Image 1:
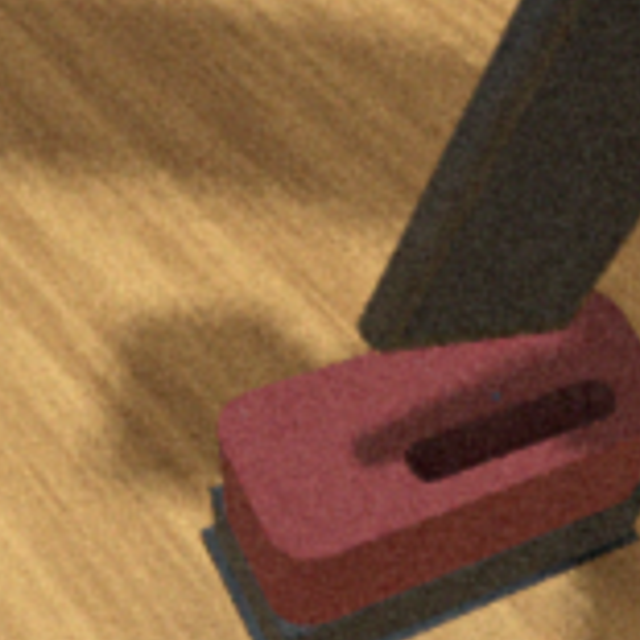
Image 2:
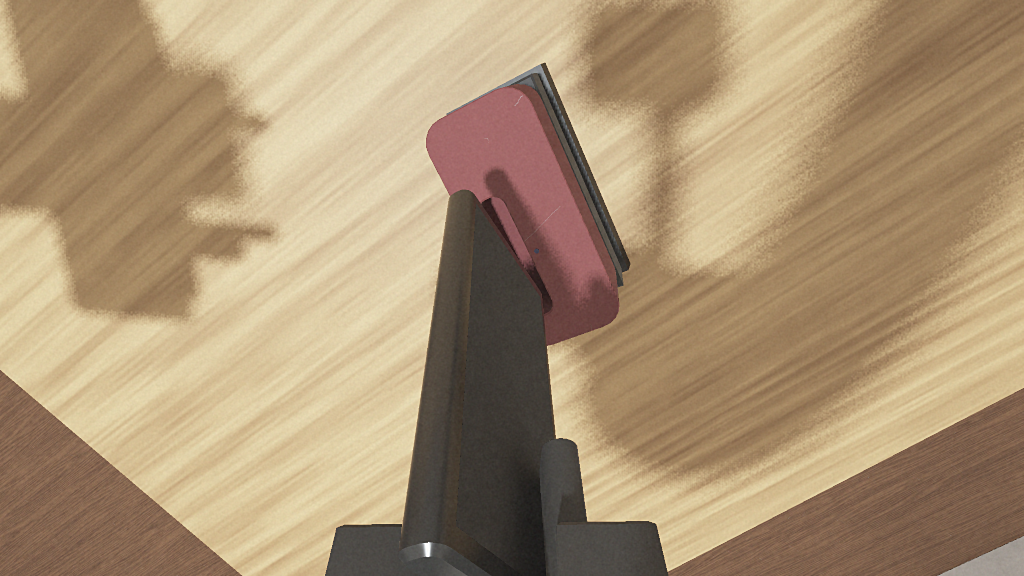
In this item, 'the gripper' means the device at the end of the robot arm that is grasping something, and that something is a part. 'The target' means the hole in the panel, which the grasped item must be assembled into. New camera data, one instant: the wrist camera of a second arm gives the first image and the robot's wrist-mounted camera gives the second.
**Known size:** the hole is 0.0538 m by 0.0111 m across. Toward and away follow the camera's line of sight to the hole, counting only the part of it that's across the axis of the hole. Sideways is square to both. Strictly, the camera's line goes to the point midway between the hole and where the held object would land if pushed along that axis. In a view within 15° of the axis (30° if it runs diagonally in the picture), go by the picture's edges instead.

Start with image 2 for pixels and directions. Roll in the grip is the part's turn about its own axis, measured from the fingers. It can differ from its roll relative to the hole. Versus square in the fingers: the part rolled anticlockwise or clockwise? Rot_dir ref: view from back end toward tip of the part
Anticlockwise
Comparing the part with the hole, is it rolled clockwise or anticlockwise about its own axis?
Anticlockwise
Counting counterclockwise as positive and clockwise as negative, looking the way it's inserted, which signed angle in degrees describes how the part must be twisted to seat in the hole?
-1.7°
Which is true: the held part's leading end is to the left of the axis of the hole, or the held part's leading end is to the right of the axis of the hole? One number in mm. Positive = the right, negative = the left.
-7.4
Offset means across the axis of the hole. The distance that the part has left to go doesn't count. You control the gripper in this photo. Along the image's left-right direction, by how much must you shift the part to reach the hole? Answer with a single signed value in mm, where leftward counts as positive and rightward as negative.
-7.4 mm
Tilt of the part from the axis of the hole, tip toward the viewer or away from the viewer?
Toward
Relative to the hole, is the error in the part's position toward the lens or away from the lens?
Toward the lens
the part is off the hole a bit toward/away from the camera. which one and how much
toward, 14.2 mm
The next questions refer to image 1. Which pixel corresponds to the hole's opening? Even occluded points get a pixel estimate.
[514, 427]
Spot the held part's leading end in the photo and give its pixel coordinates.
[466, 329]
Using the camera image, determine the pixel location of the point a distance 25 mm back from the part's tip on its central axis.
[523, 235]
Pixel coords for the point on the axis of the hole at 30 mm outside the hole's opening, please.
[539, 348]
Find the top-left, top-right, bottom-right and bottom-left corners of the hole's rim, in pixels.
[397, 446], [601, 373], [624, 409], [420, 486]
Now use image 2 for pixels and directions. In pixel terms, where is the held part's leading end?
[498, 250]
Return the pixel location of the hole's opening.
[516, 259]
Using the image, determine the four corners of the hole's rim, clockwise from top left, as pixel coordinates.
[474, 205], [499, 193], [556, 309], [532, 318]
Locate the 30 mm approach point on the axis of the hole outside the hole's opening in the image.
[505, 287]
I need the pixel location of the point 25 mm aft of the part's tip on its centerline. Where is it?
[498, 299]
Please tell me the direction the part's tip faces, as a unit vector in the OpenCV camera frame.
[-0.02, -0.64, 0.77]
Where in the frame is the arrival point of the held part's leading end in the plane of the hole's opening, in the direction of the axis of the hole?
[513, 220]
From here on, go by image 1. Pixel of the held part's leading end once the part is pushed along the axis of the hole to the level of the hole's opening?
[444, 427]
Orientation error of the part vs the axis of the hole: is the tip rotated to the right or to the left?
Left
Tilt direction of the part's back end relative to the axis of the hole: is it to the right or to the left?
Right
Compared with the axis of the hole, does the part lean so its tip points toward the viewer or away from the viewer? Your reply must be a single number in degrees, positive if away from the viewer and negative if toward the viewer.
-13.4
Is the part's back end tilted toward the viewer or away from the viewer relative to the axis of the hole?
Away
